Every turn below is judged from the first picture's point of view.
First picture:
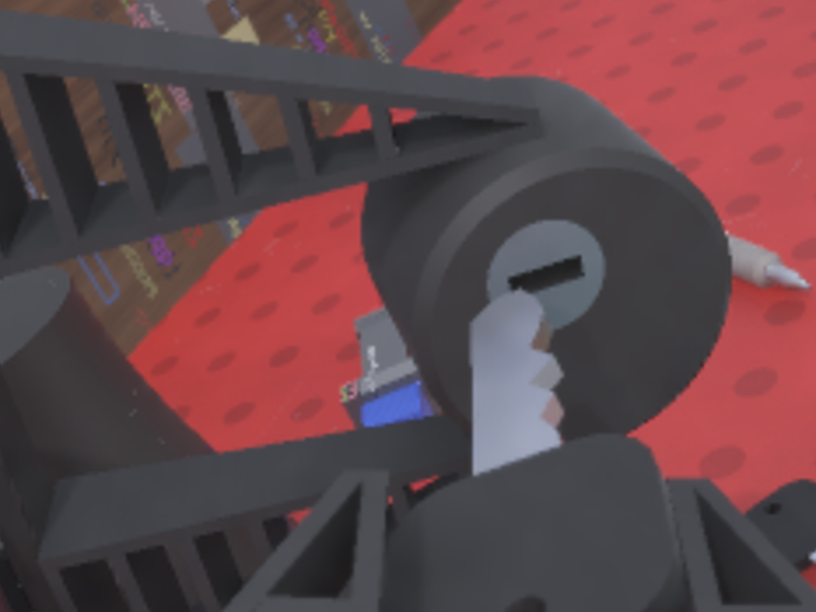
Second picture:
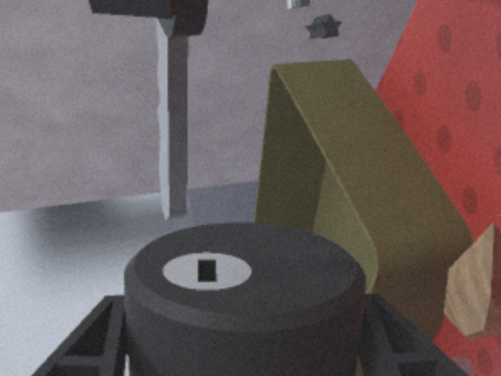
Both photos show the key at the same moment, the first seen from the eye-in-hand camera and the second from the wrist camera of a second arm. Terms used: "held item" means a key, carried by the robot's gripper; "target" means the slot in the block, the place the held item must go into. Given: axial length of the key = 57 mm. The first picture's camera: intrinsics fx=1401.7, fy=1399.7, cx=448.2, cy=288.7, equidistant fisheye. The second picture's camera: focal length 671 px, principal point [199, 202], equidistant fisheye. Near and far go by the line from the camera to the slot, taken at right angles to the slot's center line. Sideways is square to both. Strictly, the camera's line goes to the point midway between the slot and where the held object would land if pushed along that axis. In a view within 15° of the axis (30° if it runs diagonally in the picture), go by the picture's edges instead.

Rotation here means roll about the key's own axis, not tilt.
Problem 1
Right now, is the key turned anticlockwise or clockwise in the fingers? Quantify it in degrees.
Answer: Anticlockwise, 26°

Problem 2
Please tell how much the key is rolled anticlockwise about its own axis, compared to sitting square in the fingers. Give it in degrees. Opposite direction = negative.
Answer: 26
